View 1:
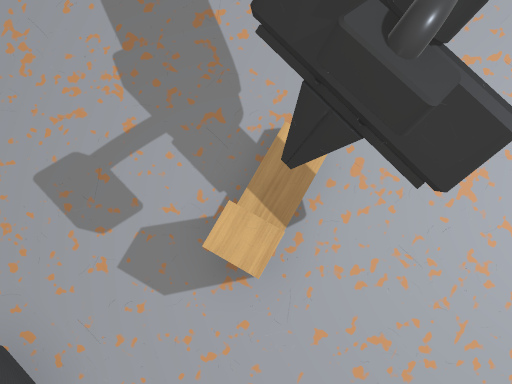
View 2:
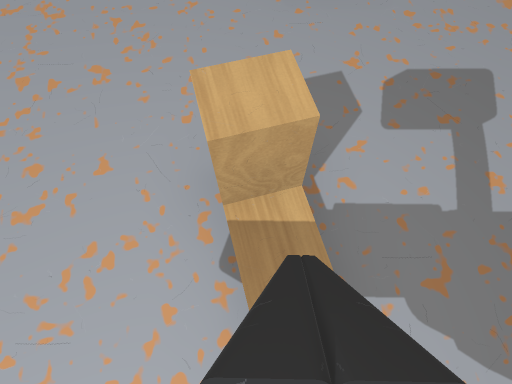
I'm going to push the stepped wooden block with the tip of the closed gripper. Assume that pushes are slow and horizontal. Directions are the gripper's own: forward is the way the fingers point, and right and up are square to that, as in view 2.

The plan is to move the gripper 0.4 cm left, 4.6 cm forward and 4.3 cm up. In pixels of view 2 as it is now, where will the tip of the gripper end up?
(283, 115)

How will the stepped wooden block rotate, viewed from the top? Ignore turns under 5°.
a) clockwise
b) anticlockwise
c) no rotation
b
